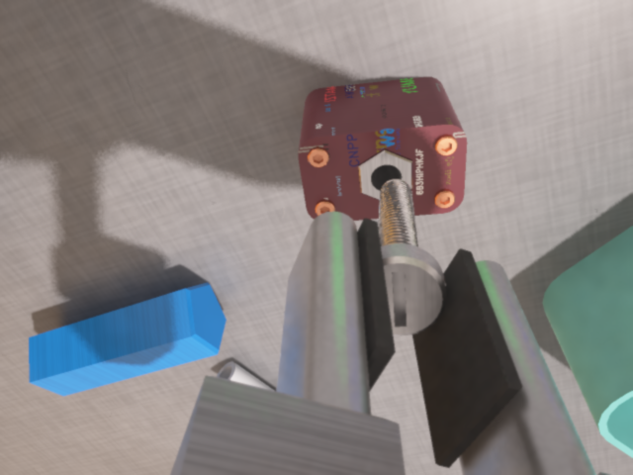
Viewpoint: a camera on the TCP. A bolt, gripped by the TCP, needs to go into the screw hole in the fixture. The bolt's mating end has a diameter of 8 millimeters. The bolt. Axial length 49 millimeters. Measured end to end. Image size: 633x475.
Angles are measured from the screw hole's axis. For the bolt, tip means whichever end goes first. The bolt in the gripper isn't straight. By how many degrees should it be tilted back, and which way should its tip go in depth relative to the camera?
12°, tip toward the camera
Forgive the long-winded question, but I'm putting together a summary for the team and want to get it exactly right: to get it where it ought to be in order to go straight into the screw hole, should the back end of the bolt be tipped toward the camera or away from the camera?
Away
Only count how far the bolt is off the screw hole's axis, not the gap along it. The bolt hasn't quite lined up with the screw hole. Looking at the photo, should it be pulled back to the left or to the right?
It should be pulled back to the left.
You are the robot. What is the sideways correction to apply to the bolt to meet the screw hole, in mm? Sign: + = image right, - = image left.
-1.8 mm
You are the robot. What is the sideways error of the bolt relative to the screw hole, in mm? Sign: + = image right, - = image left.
+1.8 mm
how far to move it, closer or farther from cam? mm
farther, 3.2 mm
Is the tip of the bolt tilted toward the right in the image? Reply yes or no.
yes
